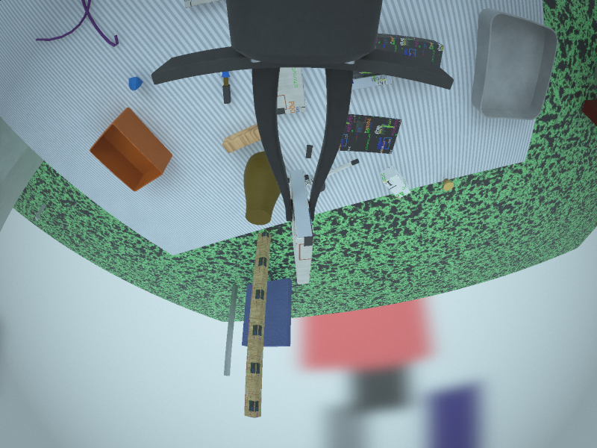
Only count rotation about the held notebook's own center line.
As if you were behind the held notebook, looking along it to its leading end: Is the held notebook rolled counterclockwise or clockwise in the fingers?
counterclockwise
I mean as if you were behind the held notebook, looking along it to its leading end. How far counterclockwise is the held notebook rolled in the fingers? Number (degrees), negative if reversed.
7
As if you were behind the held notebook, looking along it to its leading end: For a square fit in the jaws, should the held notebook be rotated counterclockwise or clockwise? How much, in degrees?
clockwise, 7°
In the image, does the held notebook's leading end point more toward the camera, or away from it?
away
